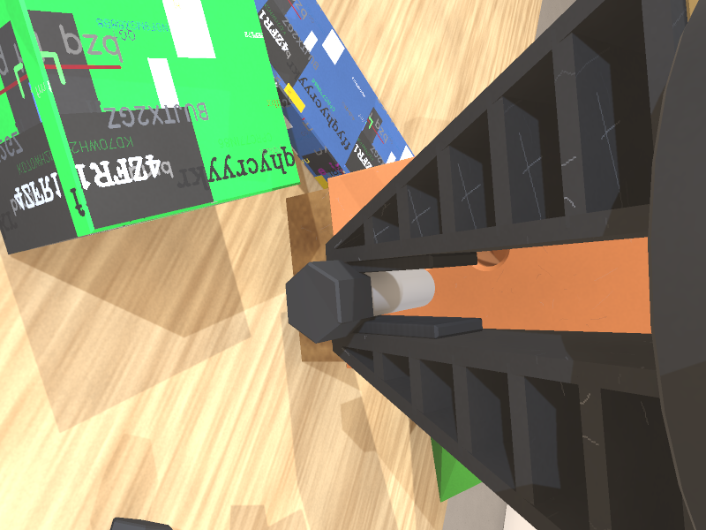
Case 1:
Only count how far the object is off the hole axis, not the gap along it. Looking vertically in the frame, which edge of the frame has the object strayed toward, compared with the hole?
The bottom edge

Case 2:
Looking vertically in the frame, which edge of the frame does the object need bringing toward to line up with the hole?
The top edge

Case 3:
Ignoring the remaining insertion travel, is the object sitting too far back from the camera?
Yes.

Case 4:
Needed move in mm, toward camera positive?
15.9 mm

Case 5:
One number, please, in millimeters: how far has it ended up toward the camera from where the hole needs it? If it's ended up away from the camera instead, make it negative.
-15.9 mm
